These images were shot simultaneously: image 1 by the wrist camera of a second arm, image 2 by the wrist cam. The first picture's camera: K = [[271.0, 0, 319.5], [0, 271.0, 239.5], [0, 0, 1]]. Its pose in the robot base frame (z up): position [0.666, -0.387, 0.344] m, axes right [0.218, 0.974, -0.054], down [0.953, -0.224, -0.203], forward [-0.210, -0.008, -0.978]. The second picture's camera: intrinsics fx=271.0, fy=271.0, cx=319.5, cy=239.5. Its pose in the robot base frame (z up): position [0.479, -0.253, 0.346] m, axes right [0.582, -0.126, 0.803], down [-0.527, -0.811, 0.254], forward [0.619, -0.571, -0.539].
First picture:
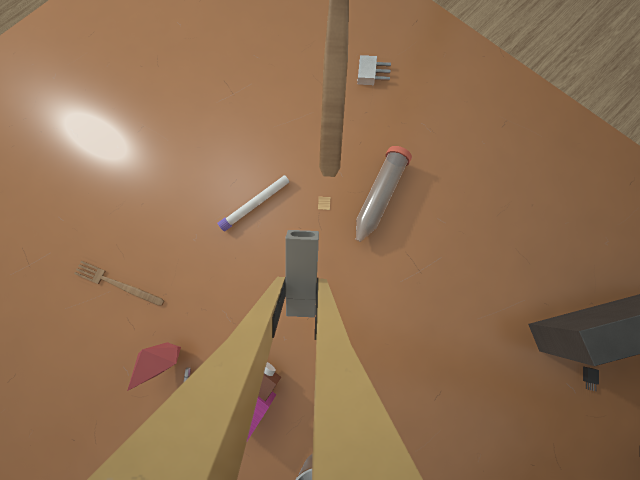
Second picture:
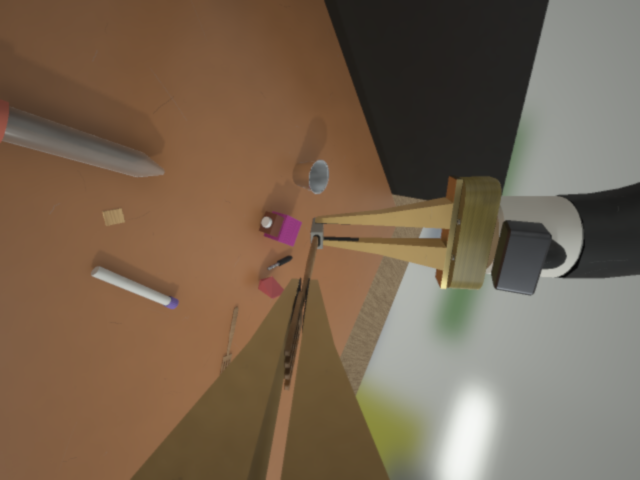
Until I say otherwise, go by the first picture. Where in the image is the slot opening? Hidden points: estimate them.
(302, 234)

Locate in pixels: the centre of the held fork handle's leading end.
(329, 176)

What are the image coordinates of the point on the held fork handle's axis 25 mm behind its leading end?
(332, 117)

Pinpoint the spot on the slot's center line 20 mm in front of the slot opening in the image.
(303, 195)

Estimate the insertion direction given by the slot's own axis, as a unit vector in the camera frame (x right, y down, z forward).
[-0.04, 0.91, 0.40]

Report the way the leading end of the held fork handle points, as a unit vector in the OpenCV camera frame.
[-0.05, 0.93, 0.37]

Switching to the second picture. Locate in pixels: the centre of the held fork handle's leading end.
(315, 240)

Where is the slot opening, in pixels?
(316, 240)

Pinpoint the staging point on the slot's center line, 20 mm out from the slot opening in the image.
(315, 249)

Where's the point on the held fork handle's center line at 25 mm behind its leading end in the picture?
(312, 252)

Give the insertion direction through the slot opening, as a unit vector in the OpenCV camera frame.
[0.02, -0.35, 0.94]

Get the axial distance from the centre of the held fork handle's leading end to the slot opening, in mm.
30.0

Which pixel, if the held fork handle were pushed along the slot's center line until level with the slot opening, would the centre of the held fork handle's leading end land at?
(316, 228)

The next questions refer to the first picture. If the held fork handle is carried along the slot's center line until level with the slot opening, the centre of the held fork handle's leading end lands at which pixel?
(325, 235)

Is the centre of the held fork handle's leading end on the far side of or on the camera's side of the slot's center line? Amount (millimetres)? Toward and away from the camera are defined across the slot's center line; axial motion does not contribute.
0.6 mm to the camera's side

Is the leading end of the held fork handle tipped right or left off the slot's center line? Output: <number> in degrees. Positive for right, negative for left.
0

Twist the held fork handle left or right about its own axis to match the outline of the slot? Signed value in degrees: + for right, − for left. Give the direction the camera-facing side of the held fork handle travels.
5

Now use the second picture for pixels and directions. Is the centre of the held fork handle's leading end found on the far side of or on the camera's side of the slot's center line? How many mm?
11.7 mm to the camera's side
